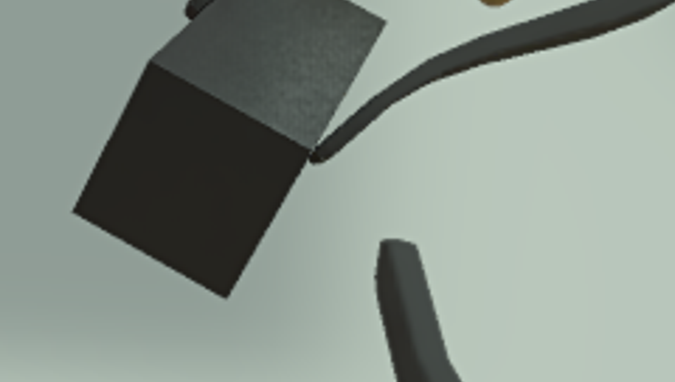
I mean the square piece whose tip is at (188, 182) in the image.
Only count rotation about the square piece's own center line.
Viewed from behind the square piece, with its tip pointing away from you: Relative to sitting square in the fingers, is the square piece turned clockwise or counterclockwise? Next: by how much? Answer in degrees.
Clockwise, 20.7°
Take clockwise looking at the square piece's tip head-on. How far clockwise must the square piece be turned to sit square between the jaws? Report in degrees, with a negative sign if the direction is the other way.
20.7
